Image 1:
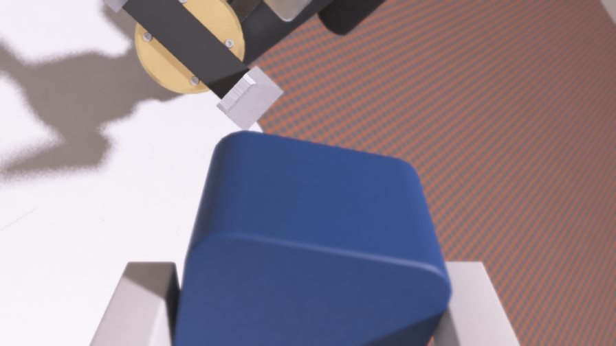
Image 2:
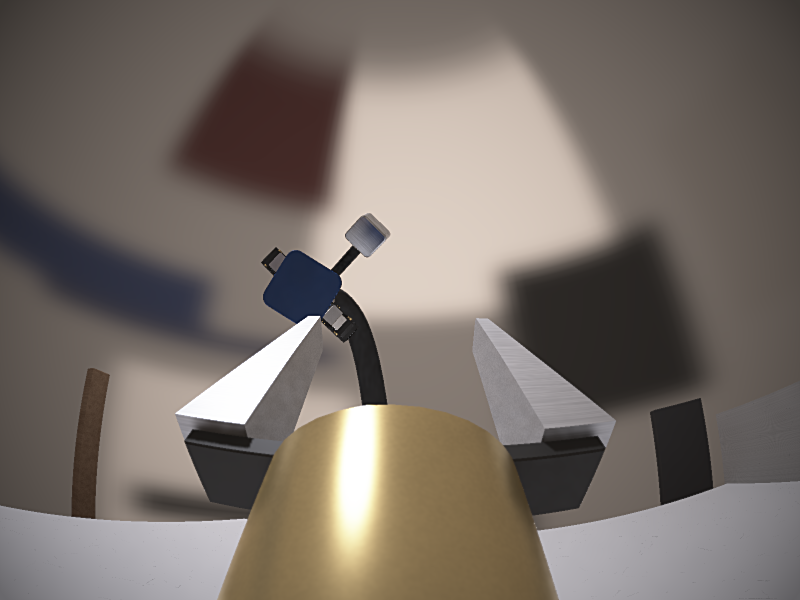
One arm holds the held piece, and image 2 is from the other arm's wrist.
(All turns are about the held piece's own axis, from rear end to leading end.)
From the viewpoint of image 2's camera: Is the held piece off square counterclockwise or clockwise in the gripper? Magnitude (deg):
counterclockwise, 12.2°
